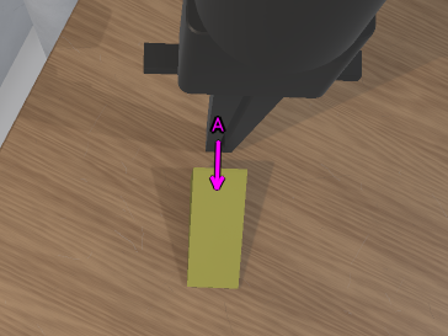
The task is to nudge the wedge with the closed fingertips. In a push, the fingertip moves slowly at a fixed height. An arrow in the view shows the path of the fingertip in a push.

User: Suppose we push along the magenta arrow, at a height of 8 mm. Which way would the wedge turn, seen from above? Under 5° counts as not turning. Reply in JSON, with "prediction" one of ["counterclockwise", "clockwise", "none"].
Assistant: {"prediction": "none"}
